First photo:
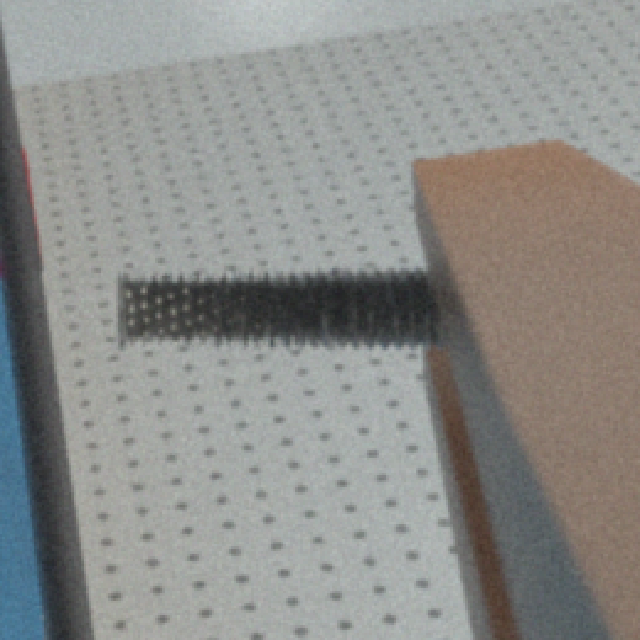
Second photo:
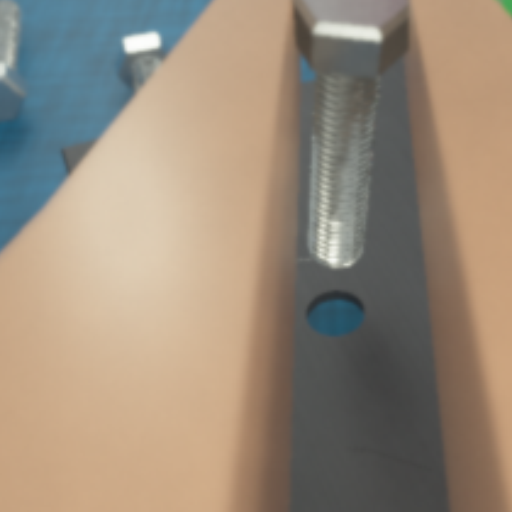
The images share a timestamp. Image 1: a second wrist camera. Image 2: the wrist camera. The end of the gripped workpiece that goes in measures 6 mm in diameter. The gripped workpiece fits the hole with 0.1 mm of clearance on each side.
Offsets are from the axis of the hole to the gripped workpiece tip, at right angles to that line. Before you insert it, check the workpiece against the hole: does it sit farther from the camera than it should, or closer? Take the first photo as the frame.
Farther

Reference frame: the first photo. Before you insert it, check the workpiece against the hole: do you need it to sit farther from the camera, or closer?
Closer

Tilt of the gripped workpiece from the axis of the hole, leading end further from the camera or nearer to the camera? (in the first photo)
further

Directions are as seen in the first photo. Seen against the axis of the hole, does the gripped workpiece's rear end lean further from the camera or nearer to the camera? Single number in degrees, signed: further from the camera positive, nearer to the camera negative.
-3

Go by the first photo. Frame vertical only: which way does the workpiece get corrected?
Toward the bottom

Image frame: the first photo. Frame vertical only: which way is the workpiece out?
Toward the top

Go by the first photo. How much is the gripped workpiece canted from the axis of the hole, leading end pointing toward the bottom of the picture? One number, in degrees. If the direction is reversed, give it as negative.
-8
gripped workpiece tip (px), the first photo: [119, 310]
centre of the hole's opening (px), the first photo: [45, 349]
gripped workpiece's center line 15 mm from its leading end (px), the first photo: [334, 308]
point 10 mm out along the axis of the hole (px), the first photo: [189, 328]
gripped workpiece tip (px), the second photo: [335, 246]
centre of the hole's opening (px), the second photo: [335, 312]
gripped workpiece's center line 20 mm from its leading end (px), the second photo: [345, 107]
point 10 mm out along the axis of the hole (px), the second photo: [331, 243]
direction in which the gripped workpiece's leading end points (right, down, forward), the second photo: [-0.07, 0.76, 0.65]
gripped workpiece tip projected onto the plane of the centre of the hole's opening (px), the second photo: [338, 283]
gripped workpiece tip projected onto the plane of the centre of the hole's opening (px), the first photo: [41, 321]
